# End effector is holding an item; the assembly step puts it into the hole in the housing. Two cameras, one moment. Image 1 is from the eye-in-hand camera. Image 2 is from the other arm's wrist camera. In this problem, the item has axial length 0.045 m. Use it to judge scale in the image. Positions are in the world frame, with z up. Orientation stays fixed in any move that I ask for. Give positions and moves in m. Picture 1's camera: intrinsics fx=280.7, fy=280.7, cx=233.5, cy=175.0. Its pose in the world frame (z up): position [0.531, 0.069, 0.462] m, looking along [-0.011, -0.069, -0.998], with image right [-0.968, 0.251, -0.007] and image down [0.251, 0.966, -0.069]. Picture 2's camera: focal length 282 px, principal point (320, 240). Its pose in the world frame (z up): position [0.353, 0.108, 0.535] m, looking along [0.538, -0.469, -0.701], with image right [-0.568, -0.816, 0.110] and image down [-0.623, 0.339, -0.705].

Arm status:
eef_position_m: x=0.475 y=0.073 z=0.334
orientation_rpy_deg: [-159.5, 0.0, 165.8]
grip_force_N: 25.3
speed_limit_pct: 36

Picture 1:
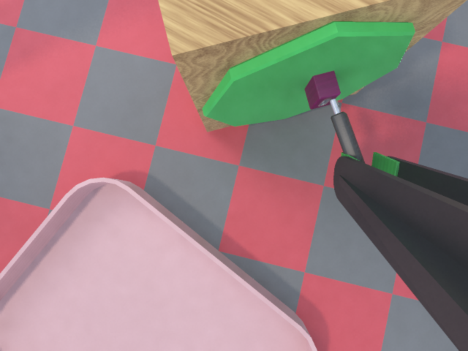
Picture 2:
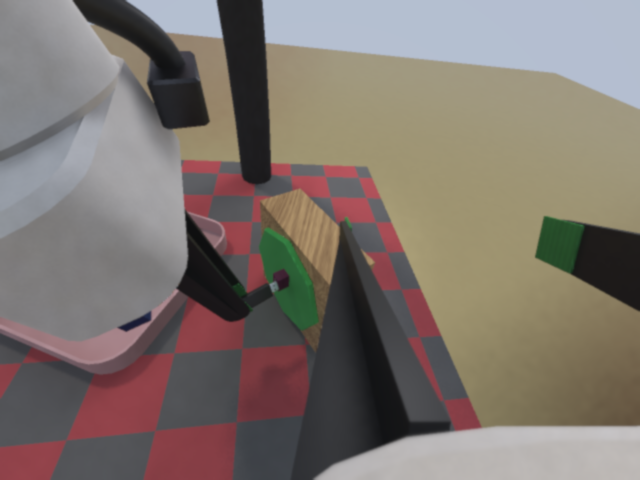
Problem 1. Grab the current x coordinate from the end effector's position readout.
0.475 m
